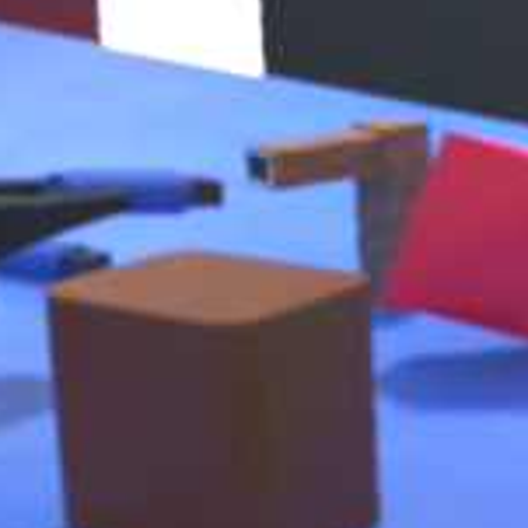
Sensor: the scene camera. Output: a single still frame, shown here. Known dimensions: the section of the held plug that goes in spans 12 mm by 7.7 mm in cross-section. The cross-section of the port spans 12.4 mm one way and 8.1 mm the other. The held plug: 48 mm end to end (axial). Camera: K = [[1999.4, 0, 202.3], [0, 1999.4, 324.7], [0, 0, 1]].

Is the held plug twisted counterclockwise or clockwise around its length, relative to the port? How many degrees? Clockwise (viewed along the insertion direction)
Can't tell exactly from this view: probably between 21° clockwise and 17° counterclockwise. I'd look again from closer, or from another side.
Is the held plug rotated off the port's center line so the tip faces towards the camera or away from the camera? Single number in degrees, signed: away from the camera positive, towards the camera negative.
2
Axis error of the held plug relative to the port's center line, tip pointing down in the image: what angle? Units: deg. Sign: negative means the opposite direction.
8
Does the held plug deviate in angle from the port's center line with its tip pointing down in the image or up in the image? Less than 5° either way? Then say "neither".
Down
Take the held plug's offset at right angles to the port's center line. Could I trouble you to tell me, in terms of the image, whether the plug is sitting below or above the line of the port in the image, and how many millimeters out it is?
Below, 4.5 mm
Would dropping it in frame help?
No
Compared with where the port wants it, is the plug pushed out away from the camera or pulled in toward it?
Pulled in
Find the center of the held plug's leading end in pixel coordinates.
(214, 191)
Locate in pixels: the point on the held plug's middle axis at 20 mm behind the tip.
(149, 192)
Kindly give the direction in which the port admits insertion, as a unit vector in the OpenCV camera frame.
[0.89, -0.17, 0.42]
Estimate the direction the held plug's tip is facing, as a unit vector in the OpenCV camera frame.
[0.89, -0.04, 0.45]
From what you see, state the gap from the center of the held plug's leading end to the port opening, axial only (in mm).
17.0
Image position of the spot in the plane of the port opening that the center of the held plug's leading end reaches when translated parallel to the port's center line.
(267, 183)
